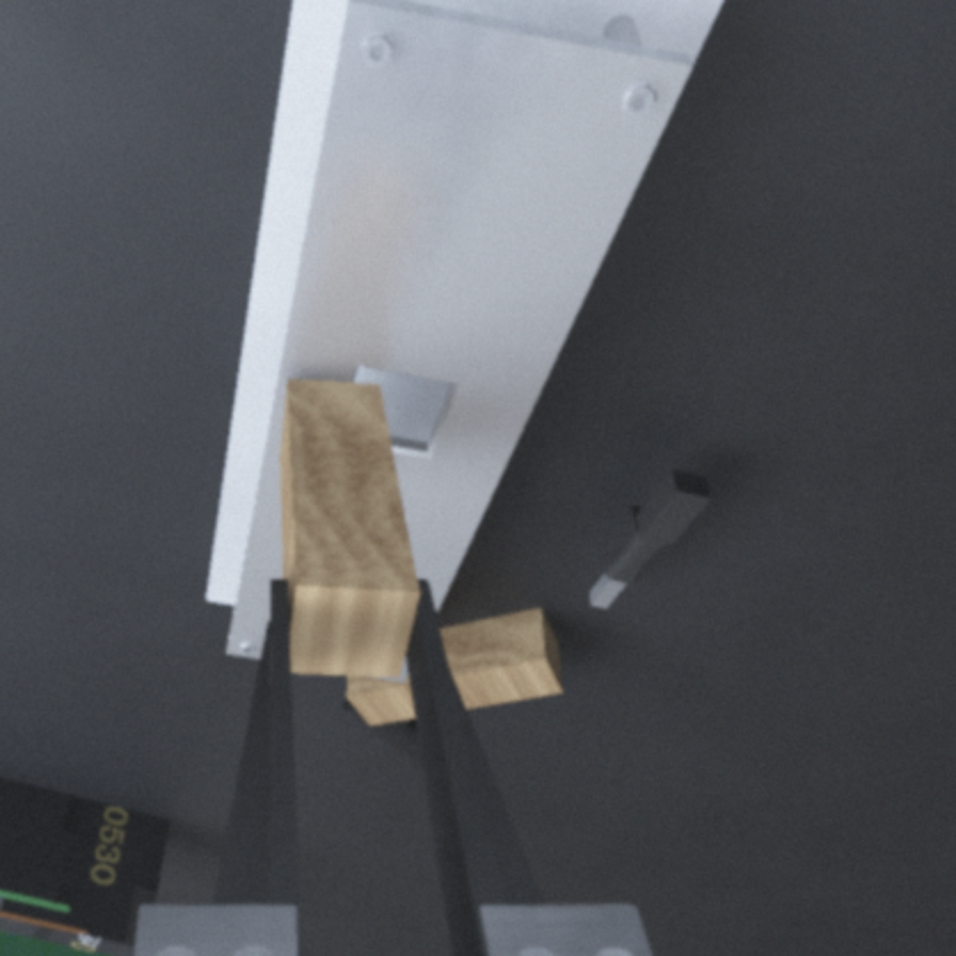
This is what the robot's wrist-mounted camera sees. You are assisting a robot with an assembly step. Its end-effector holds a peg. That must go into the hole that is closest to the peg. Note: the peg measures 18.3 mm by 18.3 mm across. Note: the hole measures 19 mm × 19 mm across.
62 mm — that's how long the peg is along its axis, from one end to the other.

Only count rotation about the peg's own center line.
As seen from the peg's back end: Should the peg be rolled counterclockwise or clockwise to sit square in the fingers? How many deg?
Counterclockwise, 4°
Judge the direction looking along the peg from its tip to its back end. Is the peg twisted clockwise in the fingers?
No
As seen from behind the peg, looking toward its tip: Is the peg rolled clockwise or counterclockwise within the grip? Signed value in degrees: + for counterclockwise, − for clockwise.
-4
